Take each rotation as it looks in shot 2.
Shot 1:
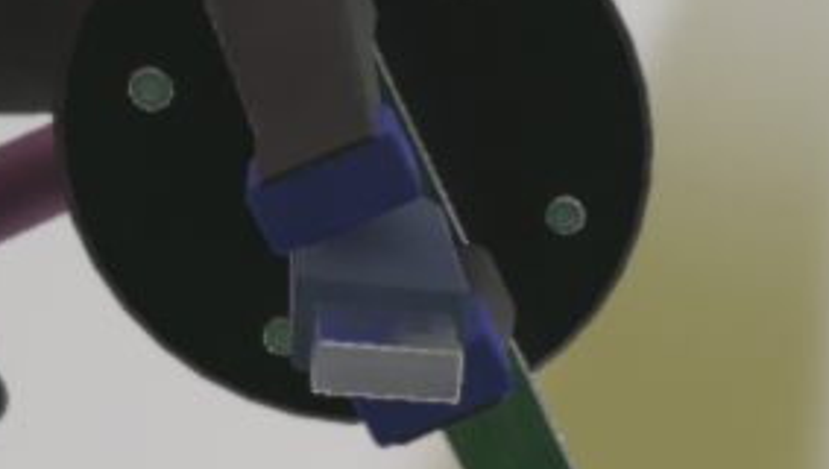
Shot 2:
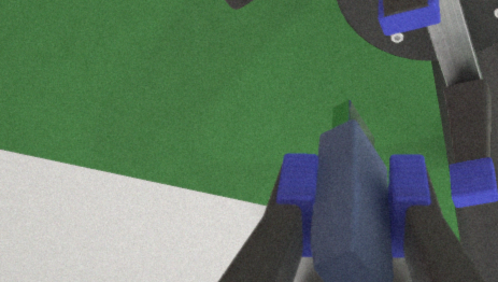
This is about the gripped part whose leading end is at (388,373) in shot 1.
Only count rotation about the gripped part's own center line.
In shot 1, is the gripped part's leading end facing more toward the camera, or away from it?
toward
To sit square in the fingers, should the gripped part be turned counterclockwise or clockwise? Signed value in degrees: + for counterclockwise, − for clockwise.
-30
